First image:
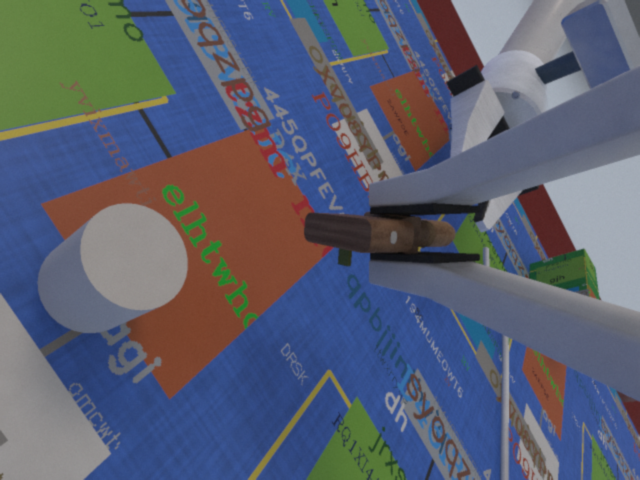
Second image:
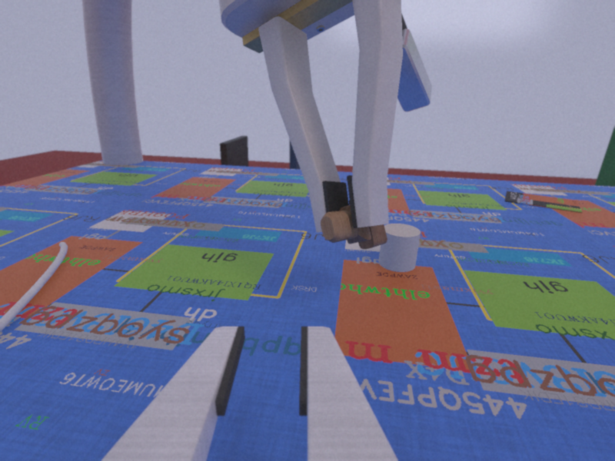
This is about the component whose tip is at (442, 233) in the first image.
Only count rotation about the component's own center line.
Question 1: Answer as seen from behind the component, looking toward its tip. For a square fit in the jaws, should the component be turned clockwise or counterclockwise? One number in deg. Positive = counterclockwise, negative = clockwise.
6

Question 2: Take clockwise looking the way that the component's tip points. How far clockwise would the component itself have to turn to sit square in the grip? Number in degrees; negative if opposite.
-6

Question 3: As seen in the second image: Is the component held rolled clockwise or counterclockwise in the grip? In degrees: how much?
6° counterclockwise
